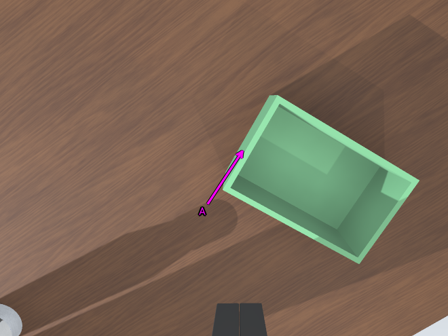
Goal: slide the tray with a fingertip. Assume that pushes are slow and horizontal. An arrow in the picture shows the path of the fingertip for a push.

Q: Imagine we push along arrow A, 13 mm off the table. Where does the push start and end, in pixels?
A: From (208, 203) to (242, 151)

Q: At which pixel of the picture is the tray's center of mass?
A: (310, 174)

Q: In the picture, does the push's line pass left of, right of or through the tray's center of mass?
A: Left of it

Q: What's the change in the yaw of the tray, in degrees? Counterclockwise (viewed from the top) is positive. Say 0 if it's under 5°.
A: -27
